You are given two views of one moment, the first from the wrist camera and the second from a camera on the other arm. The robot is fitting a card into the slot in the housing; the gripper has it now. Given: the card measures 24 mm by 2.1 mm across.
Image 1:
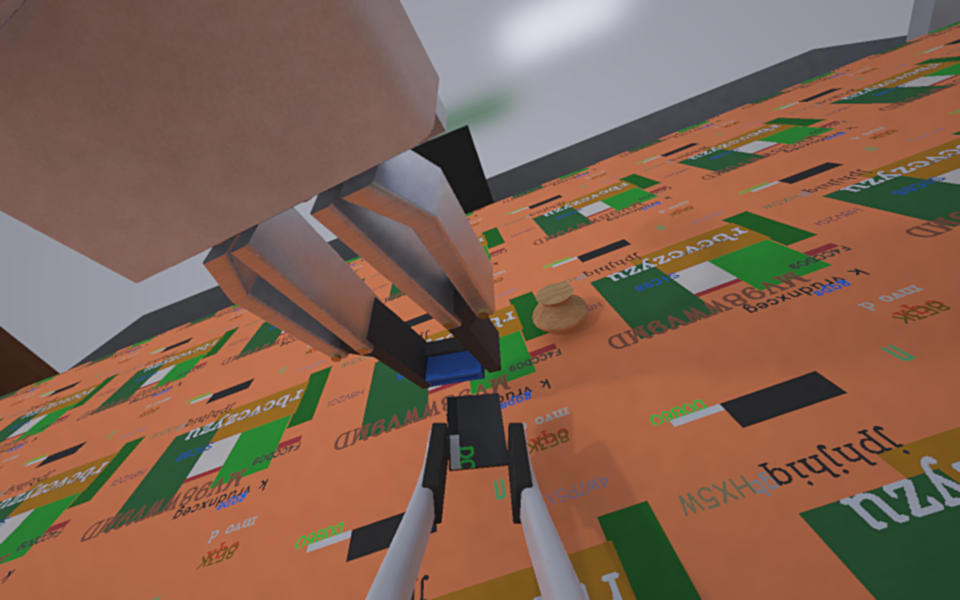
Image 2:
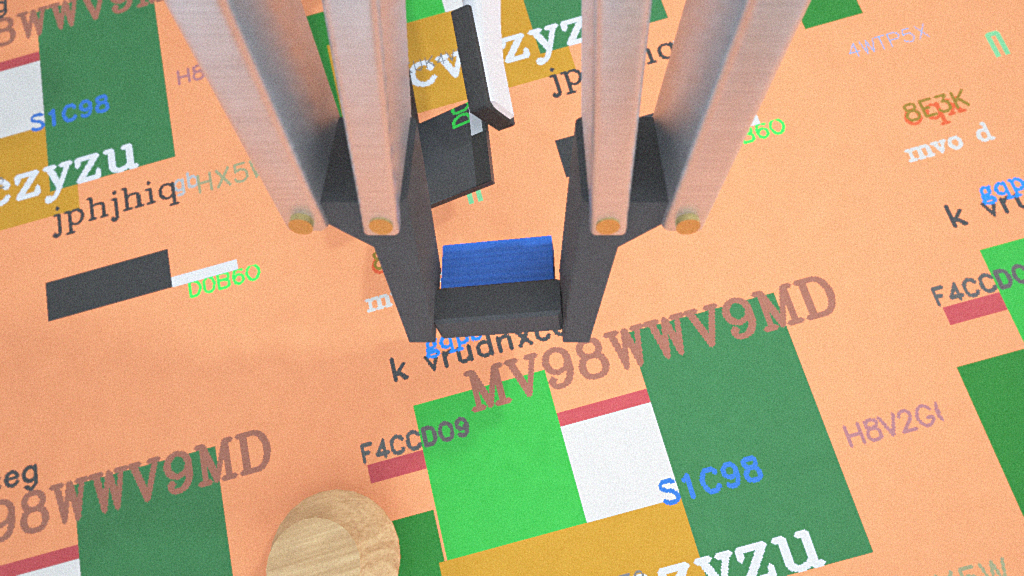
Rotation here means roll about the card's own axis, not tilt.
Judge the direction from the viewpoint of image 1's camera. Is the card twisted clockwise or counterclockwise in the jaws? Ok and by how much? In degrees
0 degrees
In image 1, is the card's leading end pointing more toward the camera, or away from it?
Away
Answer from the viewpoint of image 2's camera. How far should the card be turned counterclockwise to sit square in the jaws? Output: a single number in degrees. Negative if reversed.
0
